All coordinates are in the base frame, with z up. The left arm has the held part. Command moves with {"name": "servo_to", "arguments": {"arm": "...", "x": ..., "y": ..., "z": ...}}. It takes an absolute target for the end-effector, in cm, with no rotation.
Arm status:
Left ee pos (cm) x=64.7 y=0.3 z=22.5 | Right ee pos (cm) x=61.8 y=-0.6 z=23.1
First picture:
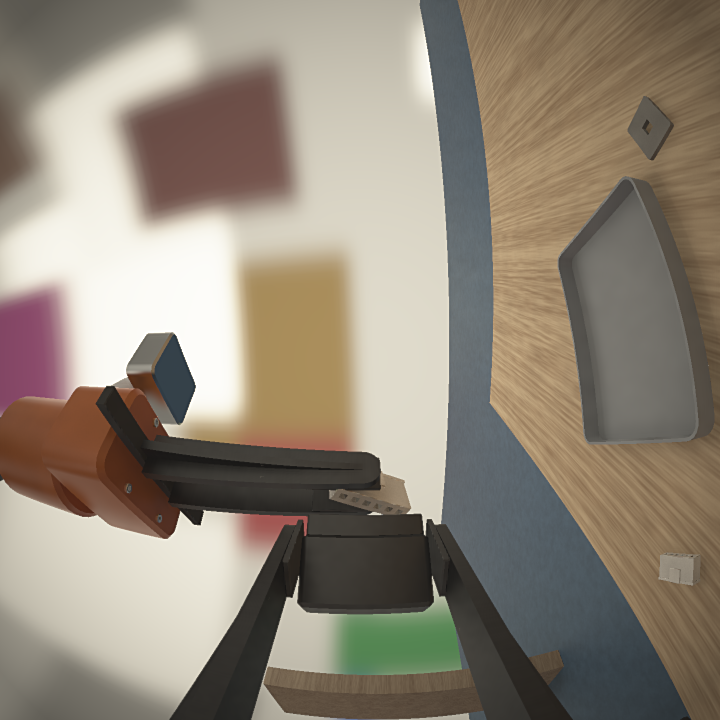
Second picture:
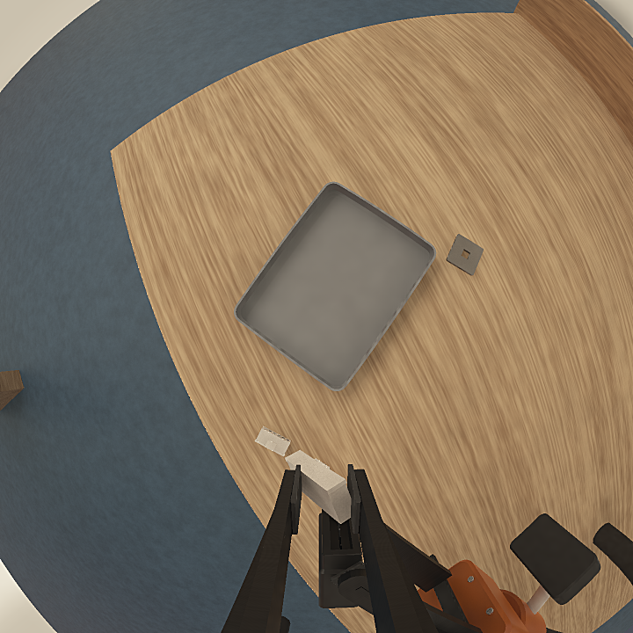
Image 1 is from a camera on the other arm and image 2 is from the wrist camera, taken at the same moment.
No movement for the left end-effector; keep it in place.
{"name": "servo_to", "arguments": {"arm": "left", "x": 64.7, "y": 0.3, "z": 22.5}}
